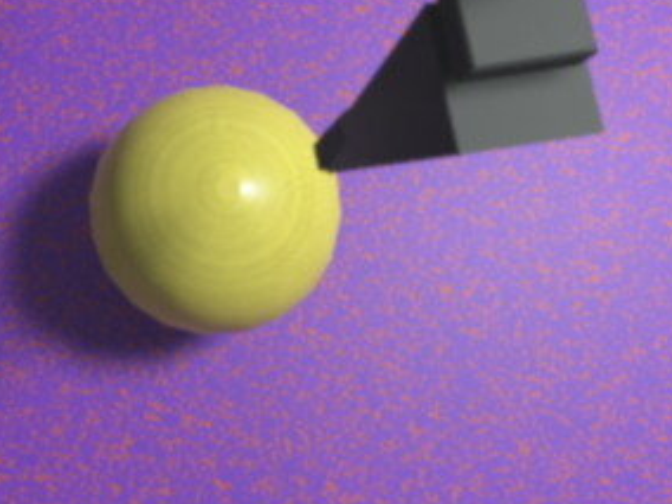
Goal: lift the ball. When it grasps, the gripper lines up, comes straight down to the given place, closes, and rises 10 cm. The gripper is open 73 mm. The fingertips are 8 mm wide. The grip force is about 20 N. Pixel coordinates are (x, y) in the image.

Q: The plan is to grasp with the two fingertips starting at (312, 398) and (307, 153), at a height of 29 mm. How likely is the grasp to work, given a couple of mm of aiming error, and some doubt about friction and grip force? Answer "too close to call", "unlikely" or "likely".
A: unlikely
